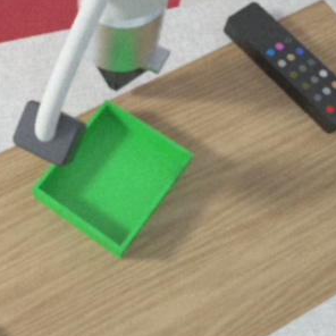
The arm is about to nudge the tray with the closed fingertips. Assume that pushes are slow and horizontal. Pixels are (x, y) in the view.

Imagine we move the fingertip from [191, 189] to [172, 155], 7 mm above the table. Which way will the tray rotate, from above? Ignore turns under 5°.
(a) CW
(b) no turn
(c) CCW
c
